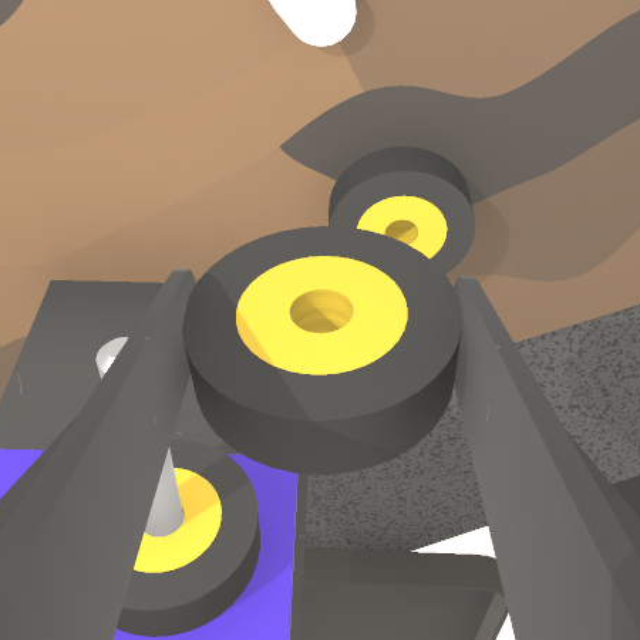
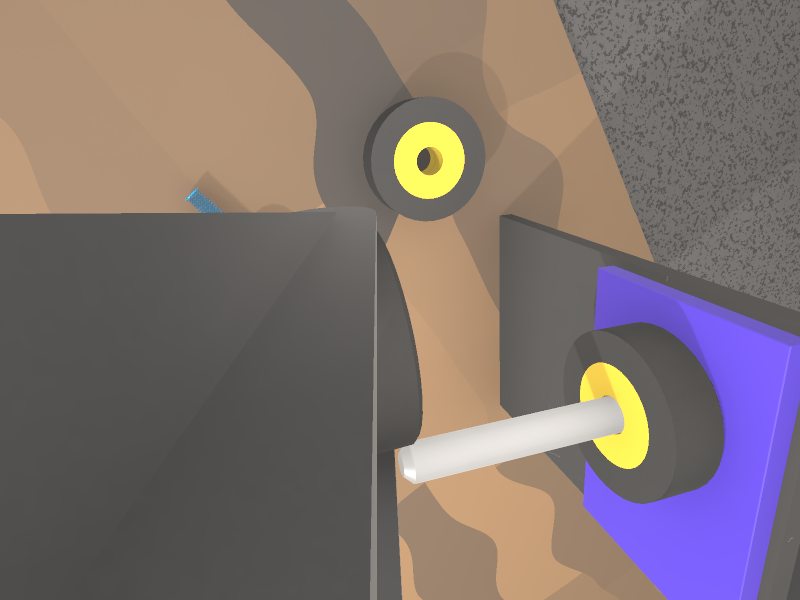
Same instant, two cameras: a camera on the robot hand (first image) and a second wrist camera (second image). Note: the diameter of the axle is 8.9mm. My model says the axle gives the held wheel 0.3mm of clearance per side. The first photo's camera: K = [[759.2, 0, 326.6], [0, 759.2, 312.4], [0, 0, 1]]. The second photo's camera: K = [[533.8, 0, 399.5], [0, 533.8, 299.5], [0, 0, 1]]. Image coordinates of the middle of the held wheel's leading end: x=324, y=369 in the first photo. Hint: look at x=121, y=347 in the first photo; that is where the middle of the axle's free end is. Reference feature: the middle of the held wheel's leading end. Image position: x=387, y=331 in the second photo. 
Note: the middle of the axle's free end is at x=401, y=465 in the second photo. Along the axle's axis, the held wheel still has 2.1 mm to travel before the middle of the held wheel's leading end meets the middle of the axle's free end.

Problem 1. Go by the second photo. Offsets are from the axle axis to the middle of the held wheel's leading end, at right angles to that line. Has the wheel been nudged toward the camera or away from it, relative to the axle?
Toward it

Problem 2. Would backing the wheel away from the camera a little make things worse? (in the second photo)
No

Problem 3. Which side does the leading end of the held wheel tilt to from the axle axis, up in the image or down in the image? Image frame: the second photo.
up

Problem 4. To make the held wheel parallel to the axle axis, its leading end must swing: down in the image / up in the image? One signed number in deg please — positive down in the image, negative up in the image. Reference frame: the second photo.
2

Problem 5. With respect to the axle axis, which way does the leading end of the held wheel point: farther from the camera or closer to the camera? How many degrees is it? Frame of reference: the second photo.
2° closer

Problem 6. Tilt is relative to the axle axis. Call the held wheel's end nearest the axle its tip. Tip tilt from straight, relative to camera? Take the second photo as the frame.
2° toward the camera.

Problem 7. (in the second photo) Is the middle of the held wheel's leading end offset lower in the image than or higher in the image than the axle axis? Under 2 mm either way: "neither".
higher

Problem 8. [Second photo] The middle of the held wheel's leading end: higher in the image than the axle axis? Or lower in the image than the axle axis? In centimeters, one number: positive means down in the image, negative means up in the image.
-2.6
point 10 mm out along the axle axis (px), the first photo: x=110, y=304
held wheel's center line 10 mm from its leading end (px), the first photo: x=322, y=324
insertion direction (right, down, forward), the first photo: [-0.02, 0.72, 0.69]
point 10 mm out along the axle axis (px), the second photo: x=355, y=475
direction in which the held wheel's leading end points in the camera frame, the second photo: [0.95, -0.20, 0.23]
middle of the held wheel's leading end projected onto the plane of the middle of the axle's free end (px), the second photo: x=398, y=329
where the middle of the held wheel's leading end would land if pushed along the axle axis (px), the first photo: x=324, y=377

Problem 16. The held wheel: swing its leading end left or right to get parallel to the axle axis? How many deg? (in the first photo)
3° left

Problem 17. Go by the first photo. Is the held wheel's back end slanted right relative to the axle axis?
no
